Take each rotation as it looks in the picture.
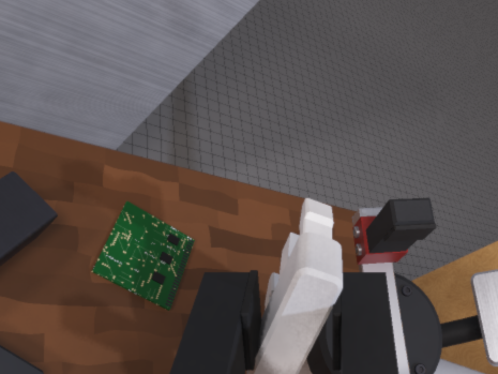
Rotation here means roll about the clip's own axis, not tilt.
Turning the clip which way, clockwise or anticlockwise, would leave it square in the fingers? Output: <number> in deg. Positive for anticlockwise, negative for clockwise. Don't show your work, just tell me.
23
